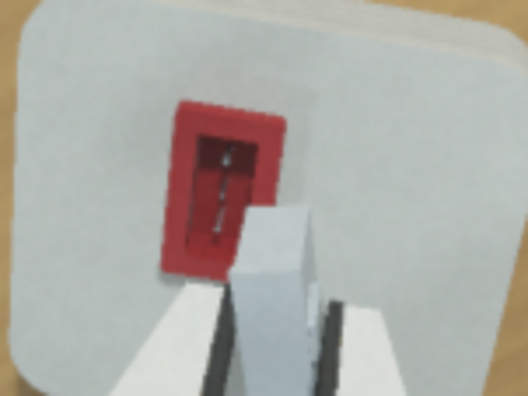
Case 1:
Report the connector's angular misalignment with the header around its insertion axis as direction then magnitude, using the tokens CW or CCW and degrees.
CCW 13
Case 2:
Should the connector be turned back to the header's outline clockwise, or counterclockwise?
clockwise
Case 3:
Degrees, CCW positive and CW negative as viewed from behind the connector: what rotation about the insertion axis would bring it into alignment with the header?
-13°
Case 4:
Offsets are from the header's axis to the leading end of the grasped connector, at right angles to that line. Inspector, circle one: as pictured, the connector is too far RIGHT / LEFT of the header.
Right
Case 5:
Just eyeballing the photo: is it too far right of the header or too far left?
It's too far right.
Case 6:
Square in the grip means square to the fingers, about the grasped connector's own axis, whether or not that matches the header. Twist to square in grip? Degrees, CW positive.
+13°
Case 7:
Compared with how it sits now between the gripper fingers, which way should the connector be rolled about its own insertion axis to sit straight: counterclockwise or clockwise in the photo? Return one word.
clockwise
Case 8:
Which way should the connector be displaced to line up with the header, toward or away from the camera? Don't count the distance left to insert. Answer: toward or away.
away
